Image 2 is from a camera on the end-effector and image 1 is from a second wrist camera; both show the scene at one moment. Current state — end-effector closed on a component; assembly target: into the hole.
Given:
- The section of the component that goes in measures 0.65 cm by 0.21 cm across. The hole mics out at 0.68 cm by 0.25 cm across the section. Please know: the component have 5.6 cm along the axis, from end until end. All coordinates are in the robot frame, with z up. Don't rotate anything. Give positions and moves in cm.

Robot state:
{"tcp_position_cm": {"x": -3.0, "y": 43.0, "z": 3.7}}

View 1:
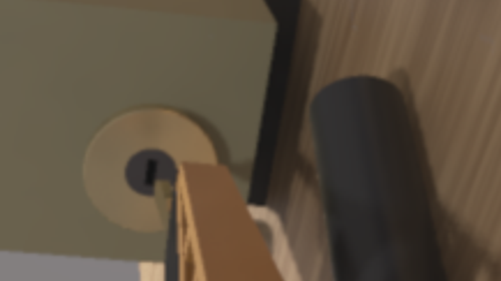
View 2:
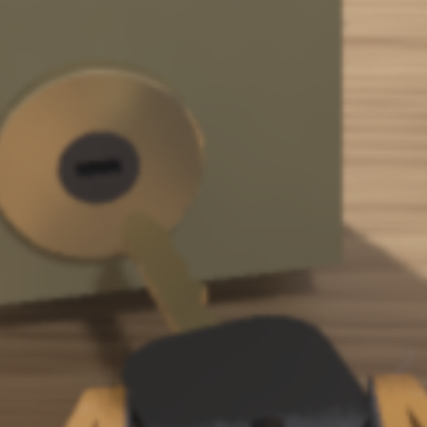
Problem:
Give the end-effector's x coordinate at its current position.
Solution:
-3.0 cm
